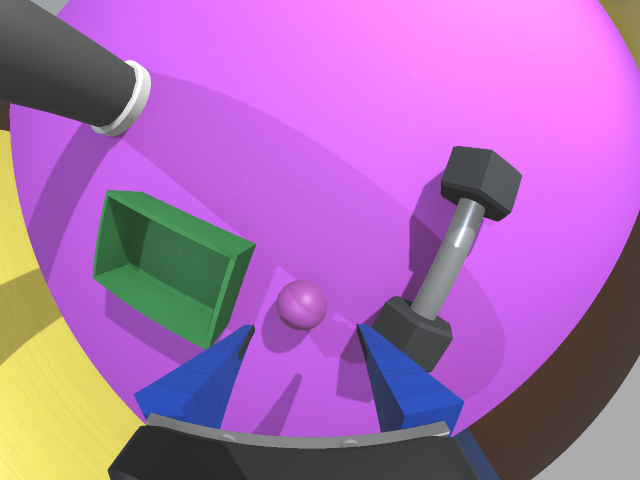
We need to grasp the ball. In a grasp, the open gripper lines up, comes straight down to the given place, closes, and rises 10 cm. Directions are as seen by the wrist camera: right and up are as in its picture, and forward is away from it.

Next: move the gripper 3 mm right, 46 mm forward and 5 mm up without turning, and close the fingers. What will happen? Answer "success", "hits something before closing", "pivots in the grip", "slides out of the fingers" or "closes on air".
success
